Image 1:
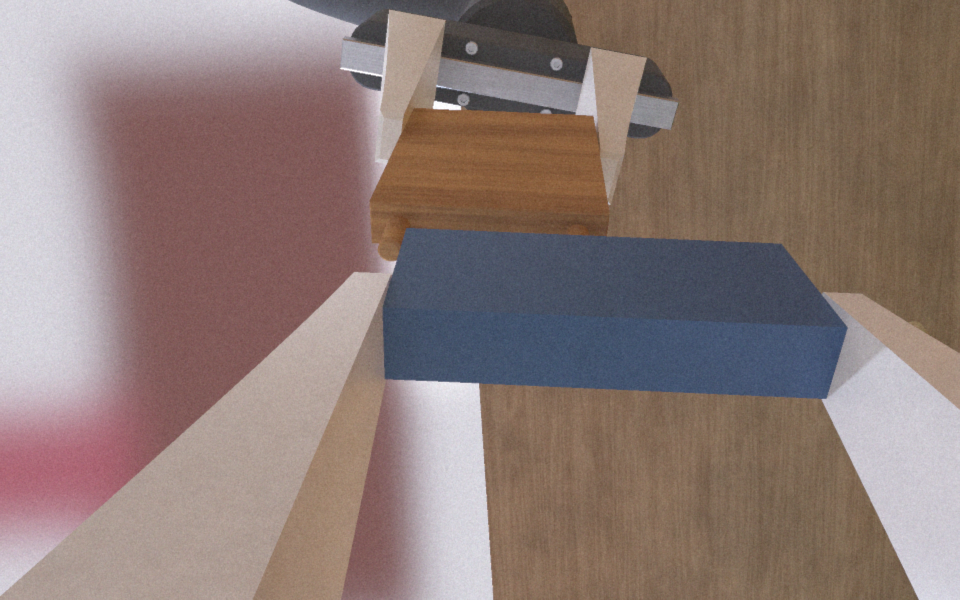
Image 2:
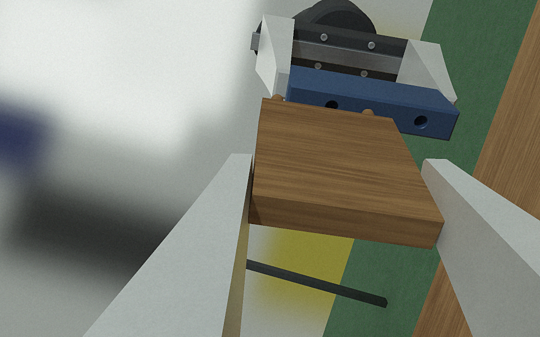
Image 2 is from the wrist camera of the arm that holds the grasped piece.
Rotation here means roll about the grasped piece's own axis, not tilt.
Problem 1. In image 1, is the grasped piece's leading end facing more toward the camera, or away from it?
Toward

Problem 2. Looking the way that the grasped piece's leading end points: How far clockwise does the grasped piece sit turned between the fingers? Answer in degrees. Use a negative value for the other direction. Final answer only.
8

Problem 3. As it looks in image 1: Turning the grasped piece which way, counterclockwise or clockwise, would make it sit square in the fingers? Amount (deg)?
Clockwise, 8°

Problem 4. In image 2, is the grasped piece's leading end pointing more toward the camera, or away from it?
Away

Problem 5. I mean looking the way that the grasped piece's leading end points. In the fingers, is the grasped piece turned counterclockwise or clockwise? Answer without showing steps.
Clockwise

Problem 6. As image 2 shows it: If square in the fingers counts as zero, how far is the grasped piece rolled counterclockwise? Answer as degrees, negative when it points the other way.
-8
